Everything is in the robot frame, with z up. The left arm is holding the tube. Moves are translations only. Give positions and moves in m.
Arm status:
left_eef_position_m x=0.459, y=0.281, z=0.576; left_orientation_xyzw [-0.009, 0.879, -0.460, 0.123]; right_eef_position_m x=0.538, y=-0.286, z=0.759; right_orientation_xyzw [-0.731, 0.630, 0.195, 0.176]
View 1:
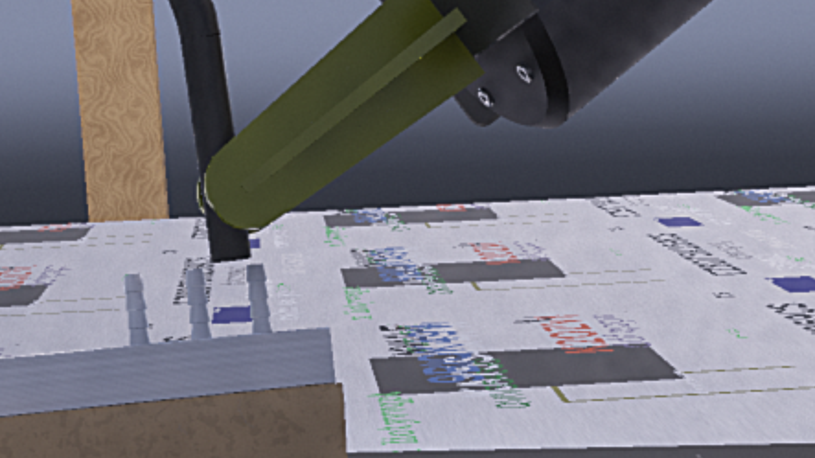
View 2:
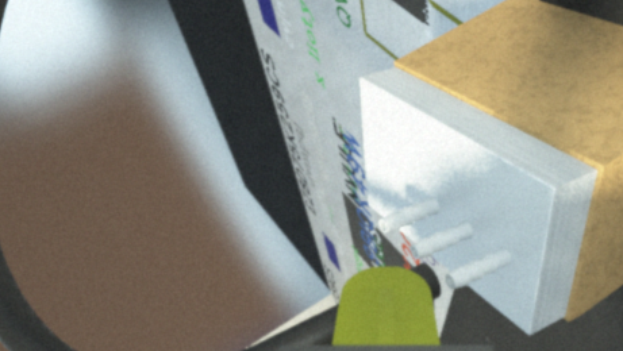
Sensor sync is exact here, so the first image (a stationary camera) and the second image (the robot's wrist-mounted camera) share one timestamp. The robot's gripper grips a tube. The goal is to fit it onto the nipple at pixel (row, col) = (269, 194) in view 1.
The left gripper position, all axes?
x=0.459, y=0.281, z=0.576
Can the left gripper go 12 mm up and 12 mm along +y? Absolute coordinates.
x=0.459, y=0.293, z=0.588
